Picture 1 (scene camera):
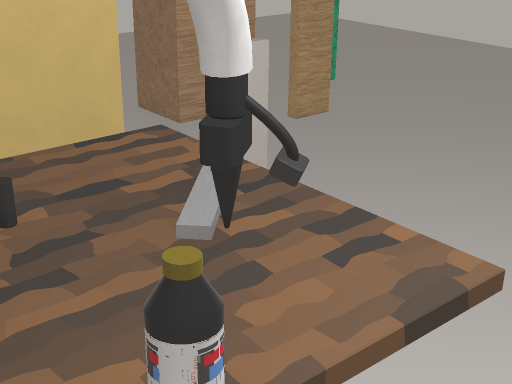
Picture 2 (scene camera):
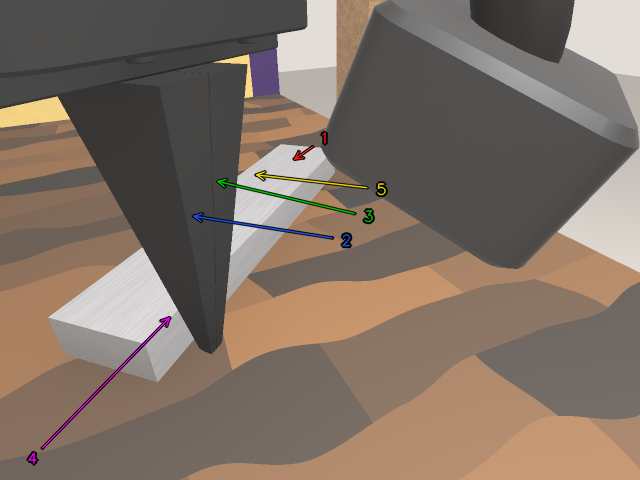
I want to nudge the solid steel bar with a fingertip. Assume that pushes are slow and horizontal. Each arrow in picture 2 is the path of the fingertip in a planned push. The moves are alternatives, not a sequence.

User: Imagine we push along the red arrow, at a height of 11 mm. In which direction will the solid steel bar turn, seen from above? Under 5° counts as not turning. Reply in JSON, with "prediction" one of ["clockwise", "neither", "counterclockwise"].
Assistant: {"prediction": "neither"}

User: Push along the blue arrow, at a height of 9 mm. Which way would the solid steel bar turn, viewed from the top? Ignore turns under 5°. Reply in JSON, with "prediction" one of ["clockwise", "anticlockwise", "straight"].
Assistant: {"prediction": "clockwise"}
